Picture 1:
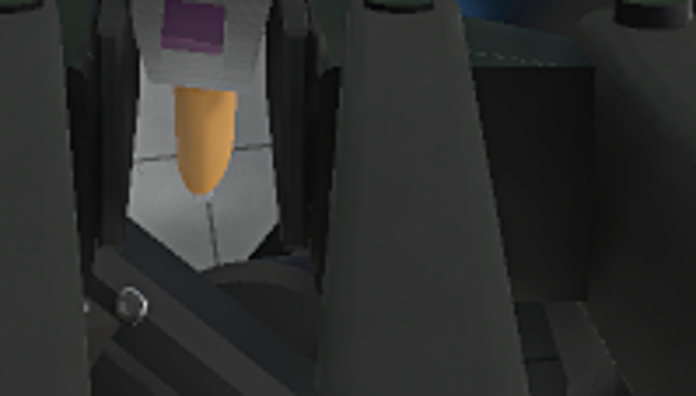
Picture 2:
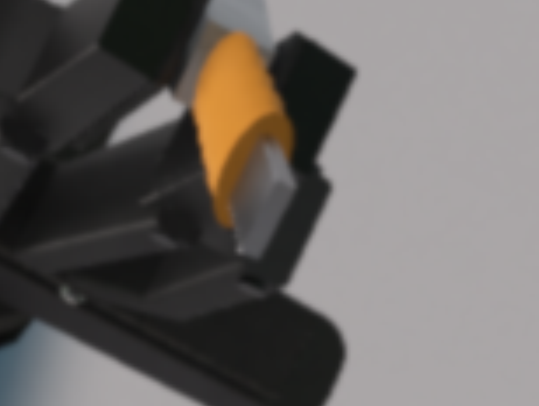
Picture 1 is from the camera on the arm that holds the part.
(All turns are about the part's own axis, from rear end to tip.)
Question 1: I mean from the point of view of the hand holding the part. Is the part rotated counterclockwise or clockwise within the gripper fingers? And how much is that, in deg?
7 degrees clockwise
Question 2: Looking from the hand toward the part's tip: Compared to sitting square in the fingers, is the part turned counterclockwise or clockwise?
Clockwise
